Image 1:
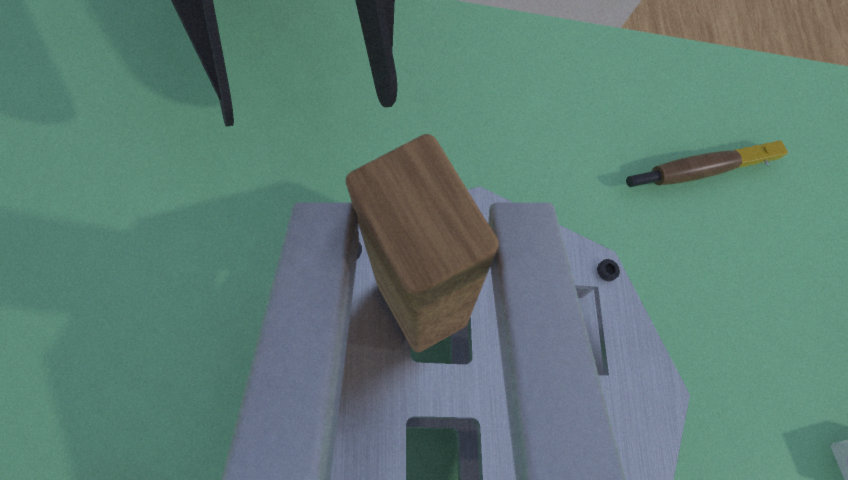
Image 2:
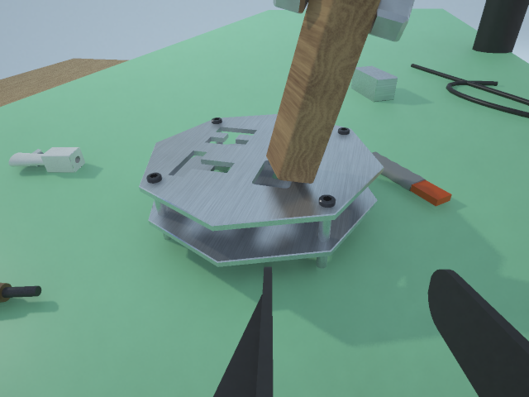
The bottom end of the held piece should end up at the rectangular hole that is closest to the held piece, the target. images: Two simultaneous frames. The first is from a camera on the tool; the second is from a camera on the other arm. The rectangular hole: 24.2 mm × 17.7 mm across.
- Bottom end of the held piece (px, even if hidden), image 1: (421, 302)
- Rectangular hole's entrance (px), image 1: (440, 320)
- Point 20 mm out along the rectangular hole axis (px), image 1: (462, 298)
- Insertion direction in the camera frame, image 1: [-0.25, 0.39, 0.89]
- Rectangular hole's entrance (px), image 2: (276, 173)
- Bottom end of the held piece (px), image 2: (288, 169)
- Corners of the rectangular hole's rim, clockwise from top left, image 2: (265, 159), (299, 163), (289, 188), (250, 183)
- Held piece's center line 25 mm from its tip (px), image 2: (305, 116)
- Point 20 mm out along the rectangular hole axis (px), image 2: (275, 133)
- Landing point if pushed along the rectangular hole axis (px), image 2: (288, 178)
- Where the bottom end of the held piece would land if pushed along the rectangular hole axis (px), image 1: (417, 307)
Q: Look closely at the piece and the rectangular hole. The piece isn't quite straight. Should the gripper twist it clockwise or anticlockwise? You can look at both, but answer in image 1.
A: clockwise
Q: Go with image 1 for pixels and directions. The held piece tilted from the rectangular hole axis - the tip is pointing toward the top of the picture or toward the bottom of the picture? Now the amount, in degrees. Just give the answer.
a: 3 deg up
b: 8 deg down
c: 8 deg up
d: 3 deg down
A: c
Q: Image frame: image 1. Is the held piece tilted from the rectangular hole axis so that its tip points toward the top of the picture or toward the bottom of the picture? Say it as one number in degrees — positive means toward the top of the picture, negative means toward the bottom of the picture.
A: 8
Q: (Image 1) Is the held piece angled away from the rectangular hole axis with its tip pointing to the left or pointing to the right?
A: Right
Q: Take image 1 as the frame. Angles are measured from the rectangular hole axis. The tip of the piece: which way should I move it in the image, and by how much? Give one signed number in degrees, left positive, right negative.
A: 14°
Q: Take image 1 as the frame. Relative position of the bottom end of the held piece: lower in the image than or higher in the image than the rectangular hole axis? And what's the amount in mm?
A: 3.4 mm higher
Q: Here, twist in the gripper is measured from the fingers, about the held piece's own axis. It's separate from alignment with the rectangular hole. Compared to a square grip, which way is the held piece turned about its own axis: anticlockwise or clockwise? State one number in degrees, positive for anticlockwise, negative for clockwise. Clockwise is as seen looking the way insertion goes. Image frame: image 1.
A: 29
